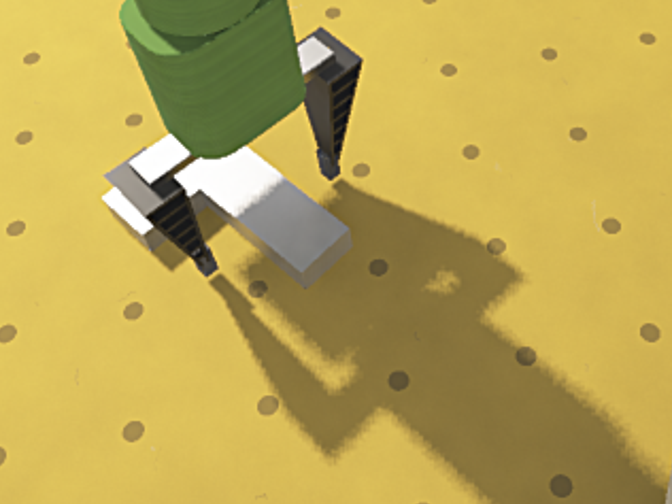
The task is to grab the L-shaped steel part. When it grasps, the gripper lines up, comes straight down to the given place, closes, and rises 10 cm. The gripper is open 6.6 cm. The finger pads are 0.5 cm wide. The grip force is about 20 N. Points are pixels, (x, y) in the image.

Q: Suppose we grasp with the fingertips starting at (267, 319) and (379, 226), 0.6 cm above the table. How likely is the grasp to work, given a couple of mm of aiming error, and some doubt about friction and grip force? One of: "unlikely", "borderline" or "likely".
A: borderline
